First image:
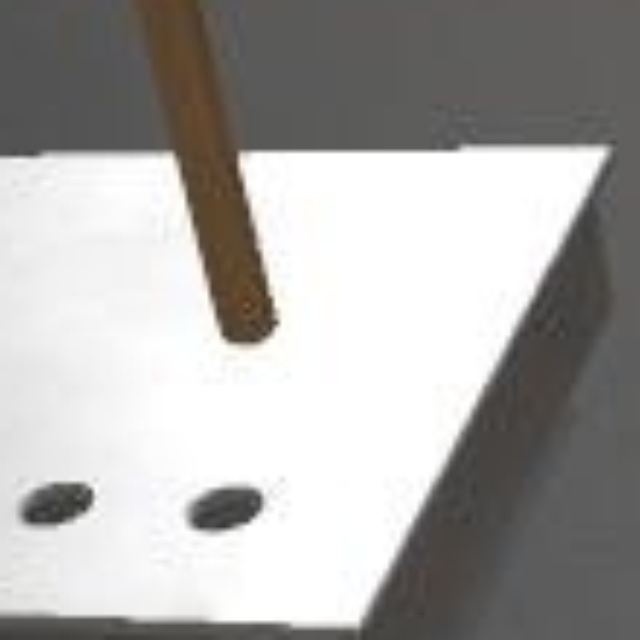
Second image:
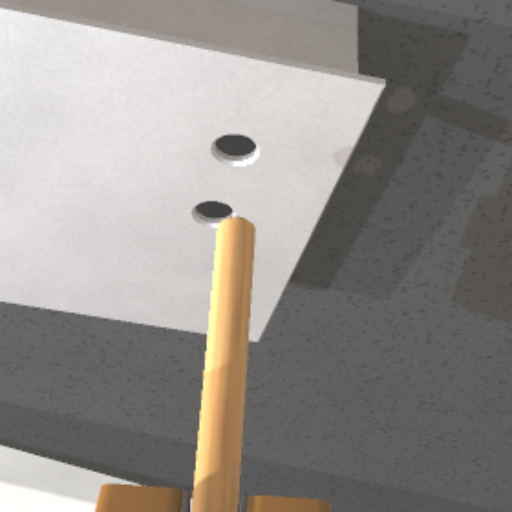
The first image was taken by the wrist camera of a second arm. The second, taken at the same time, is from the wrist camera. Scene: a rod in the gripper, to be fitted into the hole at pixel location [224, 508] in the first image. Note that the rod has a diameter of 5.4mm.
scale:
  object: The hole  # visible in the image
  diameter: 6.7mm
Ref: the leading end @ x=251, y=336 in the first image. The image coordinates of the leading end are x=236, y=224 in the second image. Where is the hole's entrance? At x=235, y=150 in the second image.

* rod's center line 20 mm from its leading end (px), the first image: x=203, y=143
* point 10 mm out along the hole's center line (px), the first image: x=201, y=421
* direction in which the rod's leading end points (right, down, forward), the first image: [0.17, 0.83, 0.54]
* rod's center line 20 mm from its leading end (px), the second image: x=227, y=348
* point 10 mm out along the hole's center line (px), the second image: x=231, y=200
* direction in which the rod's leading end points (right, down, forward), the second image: [0.06, -0.82, 0.56]
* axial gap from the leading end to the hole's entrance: 19 mm
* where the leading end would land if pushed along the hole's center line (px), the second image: x=244, y=121
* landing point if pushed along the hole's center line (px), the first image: x=294, y=510
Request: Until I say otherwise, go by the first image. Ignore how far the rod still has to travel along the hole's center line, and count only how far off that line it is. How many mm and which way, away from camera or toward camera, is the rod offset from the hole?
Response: 3 mm toward the camera.
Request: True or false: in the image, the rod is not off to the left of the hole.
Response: True
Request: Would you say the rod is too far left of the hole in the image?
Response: No
